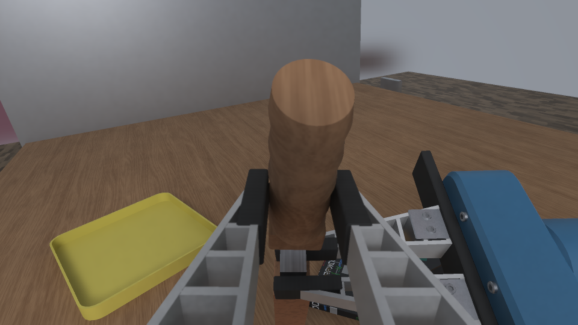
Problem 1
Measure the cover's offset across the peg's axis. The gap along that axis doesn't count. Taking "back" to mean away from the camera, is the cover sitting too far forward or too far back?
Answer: too far back
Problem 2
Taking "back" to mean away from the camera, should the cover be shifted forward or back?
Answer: forward
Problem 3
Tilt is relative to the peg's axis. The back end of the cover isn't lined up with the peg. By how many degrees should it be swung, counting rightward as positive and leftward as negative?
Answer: -2°
